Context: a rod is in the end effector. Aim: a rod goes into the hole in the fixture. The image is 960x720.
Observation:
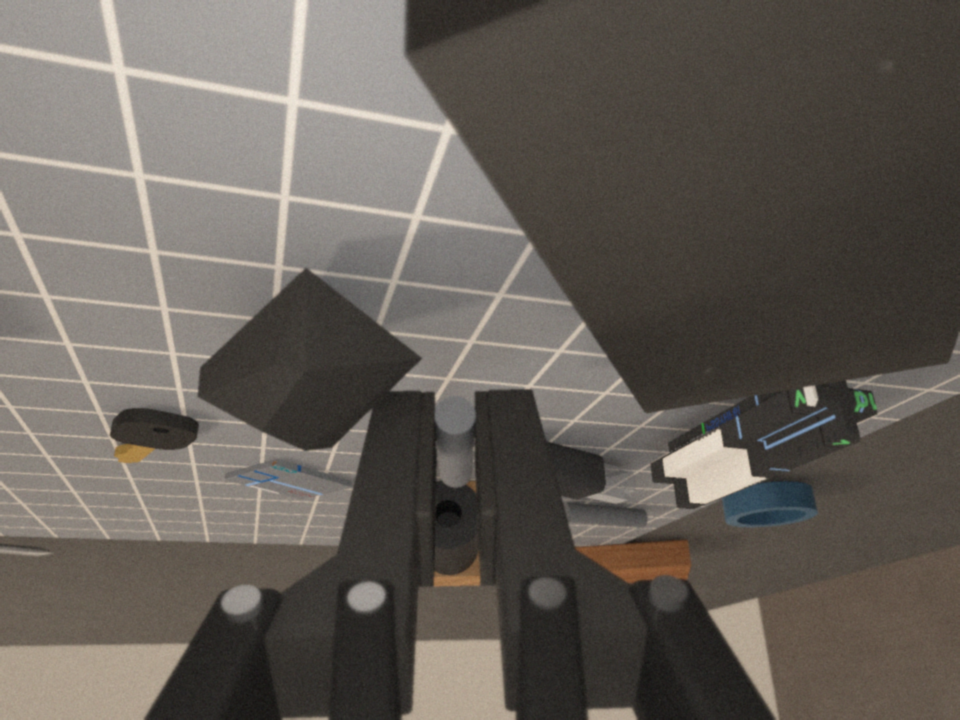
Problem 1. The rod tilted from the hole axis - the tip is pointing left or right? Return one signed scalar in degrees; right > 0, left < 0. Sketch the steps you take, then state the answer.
Tip at [455, 471]
30 mm back along its center line: [455, 424]
If it were straight, that would be at [455, 424]
The difference has a component of 0.1 px left
At about 5.45 px/mm, that's 0.1 / 5.45 = 0.0 mm
Its back end leans asin(0.0 / 30) = 0° that way
Answer: 0

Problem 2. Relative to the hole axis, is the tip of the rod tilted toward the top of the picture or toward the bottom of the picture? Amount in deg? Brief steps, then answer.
Tip at [455, 471]
30 mm back along its center line: [455, 424]
If it were straight, that would be at [455, 424]
The difference has a component of 0.0 px toward the bottom of the picture
At about 5.14 px/mm, that's 0.0 / 5.14 = 0.0 mm
Its back end leans asin(0.0 / 30) = 0° that way
Answer: 0°

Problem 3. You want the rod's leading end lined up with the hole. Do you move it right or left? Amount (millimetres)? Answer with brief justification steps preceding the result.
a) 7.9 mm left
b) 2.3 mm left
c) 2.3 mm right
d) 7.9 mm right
Tip at [455, 471], hole at [447, 513]
Gap along the axis ≈ 40.7 mm
Pushed straight in, it lands at [456, 514]
Its miss has a component of 8.5 px right
Scale that way ≈ 3.71 px/mm
Offset = 8.5 / 3.71 = 2.3 mm
Answer: b
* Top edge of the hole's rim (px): [448, 499]
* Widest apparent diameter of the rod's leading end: 33 px
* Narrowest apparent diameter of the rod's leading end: 32 px
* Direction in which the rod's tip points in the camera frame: [-0.03, 0.42, 0.91]
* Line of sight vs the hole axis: 13°
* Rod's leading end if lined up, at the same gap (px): [445, 469]
